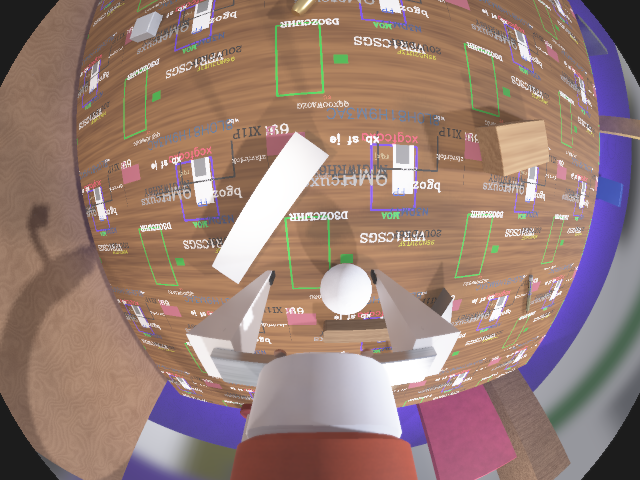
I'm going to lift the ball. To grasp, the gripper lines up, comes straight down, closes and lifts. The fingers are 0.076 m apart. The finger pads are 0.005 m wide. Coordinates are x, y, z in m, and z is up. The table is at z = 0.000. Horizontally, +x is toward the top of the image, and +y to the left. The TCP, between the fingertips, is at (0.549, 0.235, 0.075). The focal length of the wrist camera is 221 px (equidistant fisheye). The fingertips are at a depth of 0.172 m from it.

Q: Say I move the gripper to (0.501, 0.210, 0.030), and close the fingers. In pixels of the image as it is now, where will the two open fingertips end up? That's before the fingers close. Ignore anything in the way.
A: (310, 290) and (380, 289)

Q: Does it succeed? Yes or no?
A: Yes

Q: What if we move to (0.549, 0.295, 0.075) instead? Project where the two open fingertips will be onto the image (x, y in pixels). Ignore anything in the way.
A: (209, 270) and (295, 272)

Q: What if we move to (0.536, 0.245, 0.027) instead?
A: (275, 259) and (350, 259)

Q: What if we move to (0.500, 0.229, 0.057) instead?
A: (290, 306) and (367, 305)

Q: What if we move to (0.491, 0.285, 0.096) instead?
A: (225, 336) and (308, 342)

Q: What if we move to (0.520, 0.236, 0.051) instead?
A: (282, 286) and (362, 285)

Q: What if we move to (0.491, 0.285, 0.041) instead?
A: (242, 300) and (310, 303)

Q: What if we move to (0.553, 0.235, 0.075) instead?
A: (274, 268) and (371, 267)

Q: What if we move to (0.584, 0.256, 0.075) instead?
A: (244, 231) and (346, 230)
